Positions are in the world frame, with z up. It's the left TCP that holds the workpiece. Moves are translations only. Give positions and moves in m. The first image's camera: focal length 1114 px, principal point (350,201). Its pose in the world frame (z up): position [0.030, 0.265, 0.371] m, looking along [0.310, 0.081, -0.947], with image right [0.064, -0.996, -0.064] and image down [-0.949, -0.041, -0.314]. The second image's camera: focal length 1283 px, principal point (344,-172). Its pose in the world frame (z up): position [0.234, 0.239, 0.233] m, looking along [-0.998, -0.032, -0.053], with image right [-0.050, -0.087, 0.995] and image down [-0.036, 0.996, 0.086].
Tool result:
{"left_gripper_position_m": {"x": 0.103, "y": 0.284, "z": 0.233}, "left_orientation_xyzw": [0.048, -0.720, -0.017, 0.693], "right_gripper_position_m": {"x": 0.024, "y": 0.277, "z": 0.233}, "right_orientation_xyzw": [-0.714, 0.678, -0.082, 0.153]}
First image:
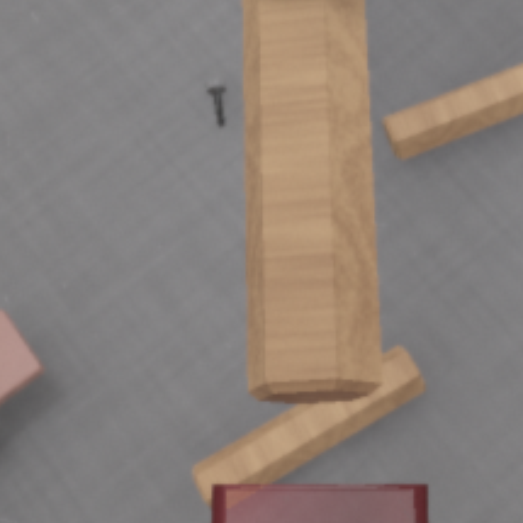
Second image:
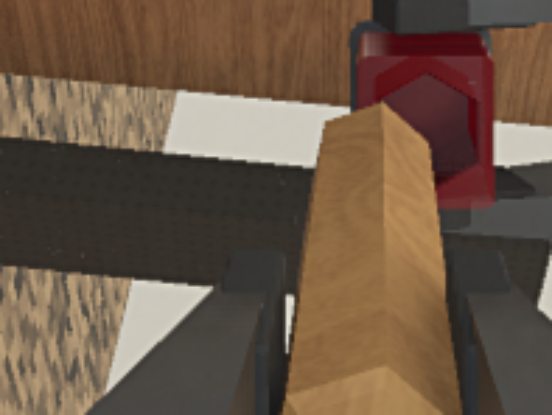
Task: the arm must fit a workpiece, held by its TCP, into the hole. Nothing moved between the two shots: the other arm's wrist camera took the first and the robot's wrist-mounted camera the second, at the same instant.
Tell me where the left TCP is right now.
{"x": 0.103, "y": 0.284, "z": 0.233}
